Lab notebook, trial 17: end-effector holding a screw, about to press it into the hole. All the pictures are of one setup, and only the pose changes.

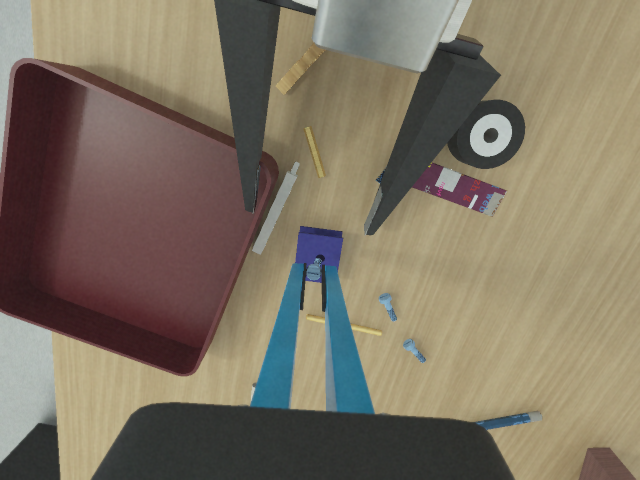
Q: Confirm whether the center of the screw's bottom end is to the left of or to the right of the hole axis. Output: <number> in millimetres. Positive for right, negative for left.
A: -1.2

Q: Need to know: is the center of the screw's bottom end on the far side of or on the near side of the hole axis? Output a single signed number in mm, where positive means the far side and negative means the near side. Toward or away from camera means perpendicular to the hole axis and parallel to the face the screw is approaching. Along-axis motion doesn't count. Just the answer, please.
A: -3.3

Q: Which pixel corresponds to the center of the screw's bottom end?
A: (318, 261)

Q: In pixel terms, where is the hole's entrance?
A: (320, 258)

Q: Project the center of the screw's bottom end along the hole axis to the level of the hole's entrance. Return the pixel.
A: (318, 254)

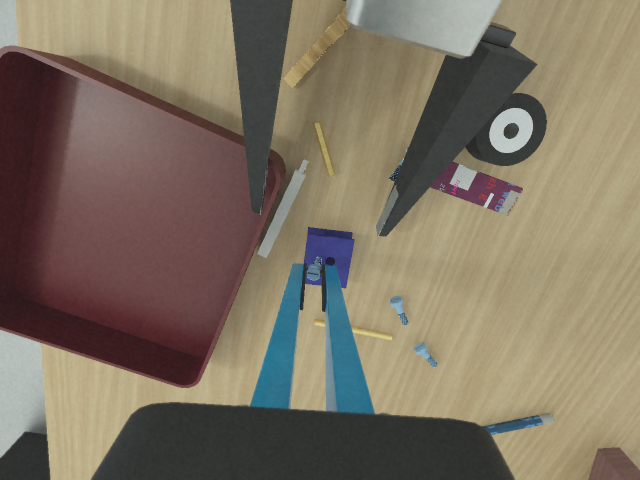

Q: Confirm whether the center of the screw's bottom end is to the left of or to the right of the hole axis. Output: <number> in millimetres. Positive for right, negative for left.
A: -7.7

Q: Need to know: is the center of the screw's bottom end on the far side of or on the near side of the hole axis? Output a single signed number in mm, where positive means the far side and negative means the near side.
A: -1.7

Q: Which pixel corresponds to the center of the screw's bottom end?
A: (318, 259)

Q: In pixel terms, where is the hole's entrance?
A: (330, 261)

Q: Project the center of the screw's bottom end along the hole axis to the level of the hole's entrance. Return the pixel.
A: (318, 259)

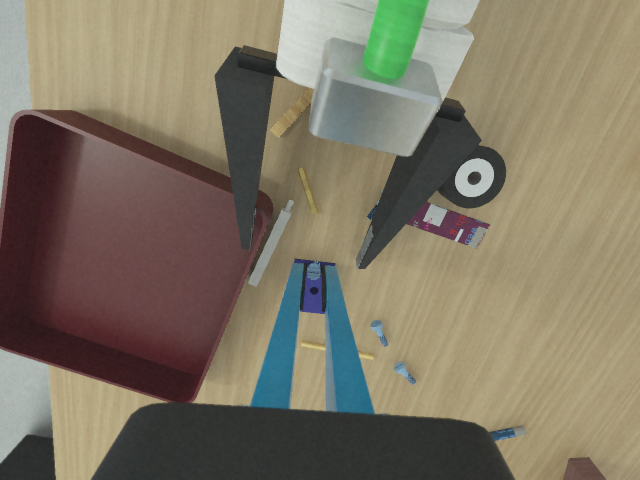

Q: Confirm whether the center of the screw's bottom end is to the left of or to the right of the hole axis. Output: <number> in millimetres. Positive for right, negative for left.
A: 1.1

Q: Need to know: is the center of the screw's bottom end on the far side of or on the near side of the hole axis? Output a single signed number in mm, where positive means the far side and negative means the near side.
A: -27.5

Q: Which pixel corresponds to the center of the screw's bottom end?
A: (316, 264)

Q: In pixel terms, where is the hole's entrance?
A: (314, 290)

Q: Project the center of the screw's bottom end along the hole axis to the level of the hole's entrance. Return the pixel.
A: (316, 256)

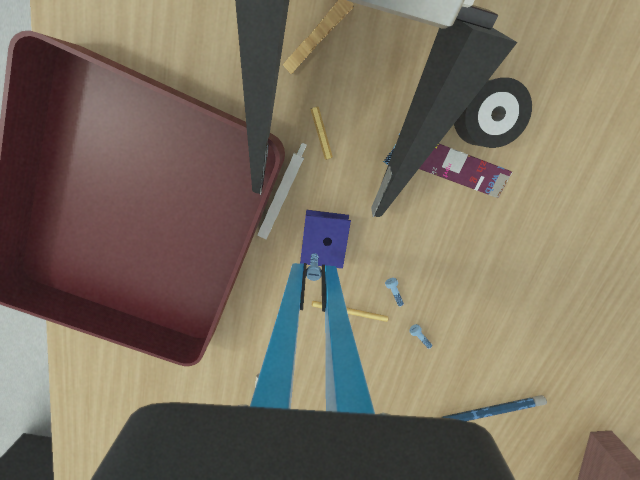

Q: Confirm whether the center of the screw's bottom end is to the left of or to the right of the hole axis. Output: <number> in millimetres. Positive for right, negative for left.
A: -9.0

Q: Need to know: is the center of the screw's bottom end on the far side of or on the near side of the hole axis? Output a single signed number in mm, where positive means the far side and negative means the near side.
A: 5.1

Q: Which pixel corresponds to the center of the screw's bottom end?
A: (314, 256)

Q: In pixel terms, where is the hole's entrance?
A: (327, 241)

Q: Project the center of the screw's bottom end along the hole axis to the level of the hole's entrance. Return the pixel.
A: (314, 248)

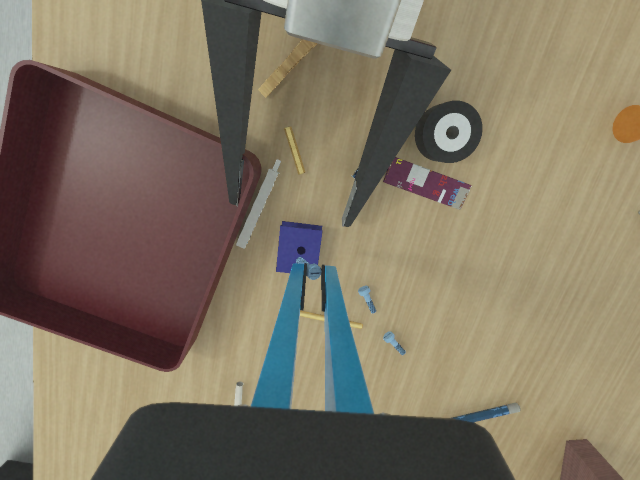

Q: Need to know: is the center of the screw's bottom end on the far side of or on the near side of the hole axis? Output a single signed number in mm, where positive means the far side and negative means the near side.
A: -2.4

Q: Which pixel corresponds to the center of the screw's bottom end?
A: (299, 260)

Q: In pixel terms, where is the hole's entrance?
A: (301, 250)

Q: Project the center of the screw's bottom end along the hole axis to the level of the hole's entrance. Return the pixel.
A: (301, 247)

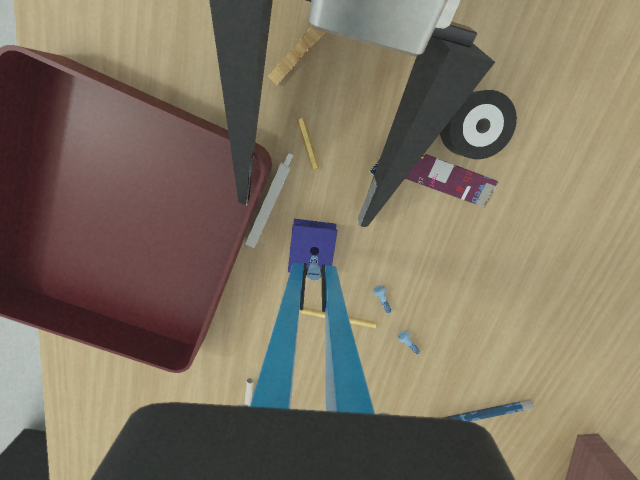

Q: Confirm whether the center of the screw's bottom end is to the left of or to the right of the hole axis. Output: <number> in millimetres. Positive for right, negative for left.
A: 0.0

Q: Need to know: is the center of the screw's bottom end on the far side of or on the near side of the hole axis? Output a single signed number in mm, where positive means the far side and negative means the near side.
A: 0.0

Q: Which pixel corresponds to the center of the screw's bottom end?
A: (314, 258)

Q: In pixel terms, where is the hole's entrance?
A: (314, 251)

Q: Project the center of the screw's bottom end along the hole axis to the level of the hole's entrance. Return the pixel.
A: (314, 251)

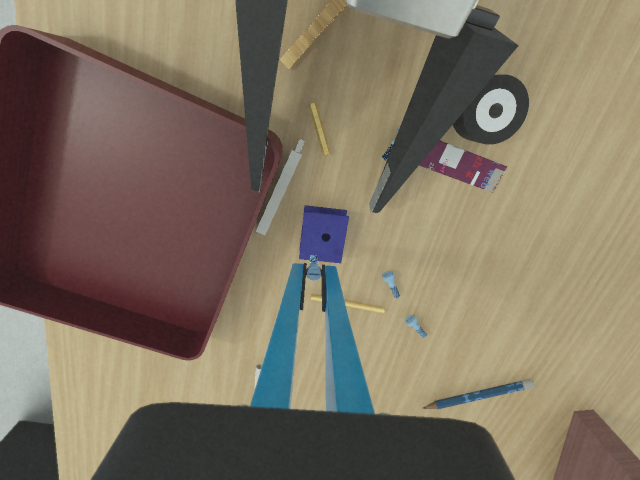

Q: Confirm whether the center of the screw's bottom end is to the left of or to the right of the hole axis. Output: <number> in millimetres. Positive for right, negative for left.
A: -9.6

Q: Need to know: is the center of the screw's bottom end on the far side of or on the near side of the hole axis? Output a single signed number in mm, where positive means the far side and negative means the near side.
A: 6.7

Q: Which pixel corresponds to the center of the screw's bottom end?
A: (313, 257)

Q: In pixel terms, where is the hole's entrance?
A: (326, 237)

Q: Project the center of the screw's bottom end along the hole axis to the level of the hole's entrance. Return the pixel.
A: (313, 247)

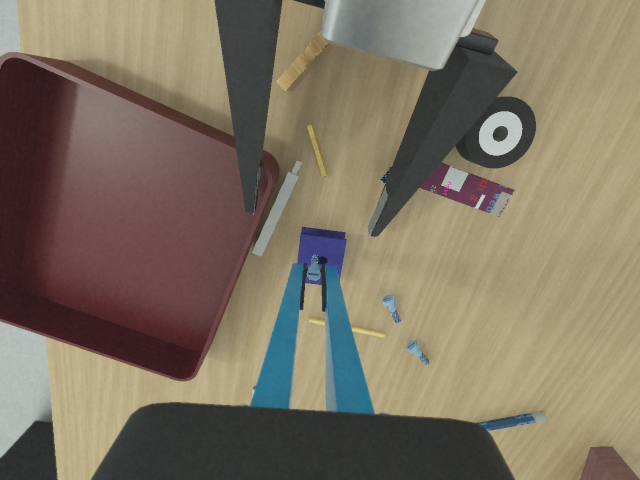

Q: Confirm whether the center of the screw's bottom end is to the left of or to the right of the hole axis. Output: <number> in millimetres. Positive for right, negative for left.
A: -4.9

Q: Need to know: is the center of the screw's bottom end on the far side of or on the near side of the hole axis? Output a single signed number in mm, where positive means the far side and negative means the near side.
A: -4.3

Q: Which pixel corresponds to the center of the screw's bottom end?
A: (315, 257)

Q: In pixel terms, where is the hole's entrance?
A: (322, 260)

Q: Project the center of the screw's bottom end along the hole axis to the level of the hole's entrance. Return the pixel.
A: (315, 254)
